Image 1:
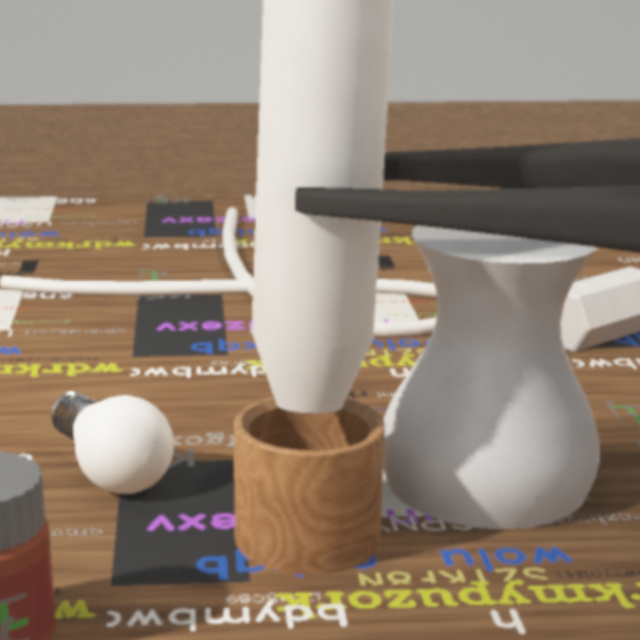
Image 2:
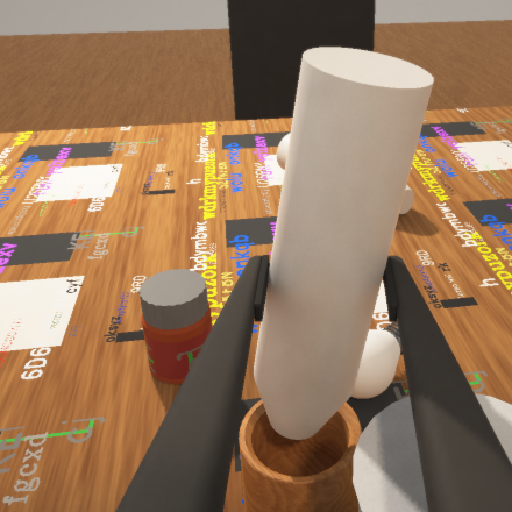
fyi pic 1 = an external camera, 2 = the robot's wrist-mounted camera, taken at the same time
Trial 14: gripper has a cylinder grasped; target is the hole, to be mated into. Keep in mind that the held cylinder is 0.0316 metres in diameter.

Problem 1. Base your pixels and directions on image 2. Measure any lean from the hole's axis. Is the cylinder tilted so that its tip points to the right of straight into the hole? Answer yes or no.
no

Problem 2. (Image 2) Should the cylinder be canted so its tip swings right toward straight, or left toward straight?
Right

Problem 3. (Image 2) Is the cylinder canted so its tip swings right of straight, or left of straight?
Left

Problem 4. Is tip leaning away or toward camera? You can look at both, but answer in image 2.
away

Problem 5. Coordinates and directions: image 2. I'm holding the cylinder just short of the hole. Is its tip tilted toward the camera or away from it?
Away from the camera.

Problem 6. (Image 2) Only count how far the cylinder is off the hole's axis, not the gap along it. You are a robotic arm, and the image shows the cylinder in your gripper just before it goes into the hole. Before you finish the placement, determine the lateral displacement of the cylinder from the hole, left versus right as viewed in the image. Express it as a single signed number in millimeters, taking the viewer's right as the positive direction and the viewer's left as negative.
-1.6 mm
